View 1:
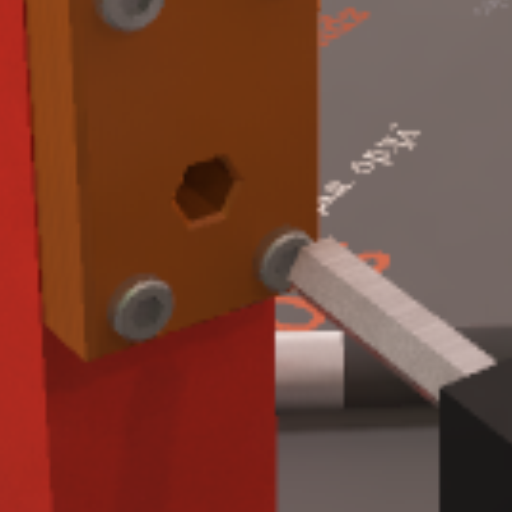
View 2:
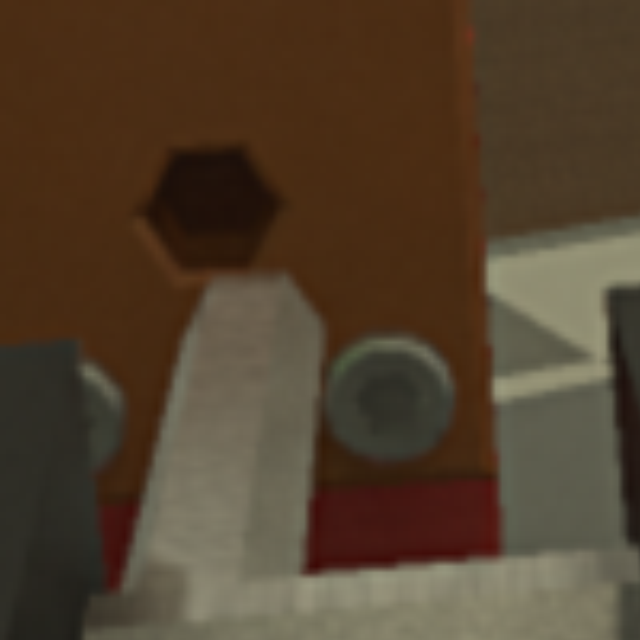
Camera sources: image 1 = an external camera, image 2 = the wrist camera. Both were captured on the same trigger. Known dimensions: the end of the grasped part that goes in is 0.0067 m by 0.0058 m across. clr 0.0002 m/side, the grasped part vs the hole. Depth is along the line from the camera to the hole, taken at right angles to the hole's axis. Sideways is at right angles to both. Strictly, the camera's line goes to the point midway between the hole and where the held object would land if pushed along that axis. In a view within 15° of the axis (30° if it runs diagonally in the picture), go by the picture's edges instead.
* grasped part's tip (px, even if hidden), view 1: [314, 266]
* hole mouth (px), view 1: [207, 192]
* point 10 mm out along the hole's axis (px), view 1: [261, 233]
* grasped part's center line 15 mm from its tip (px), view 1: [402, 335]
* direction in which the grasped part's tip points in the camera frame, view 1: [-0.56, -0.36, 0.74]
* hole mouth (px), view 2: [211, 214]
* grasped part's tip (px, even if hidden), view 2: [254, 331]
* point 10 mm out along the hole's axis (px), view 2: [204, 267]
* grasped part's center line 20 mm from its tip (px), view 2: [231, 463]
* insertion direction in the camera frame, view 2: [-0.02, -0.16, 0.99]
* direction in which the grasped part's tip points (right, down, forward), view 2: [0.01, -0.14, 0.99]
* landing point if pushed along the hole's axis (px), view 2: [260, 241]
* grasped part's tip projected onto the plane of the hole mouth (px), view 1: [228, 199]
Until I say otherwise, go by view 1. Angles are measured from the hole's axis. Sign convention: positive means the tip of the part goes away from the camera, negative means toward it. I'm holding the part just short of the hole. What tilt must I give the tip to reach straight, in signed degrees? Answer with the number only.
-2
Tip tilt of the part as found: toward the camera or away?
As found, the tip is tilted 2° away from the camera.
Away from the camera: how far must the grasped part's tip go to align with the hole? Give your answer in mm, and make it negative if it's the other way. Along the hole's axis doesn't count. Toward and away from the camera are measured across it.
-2.8
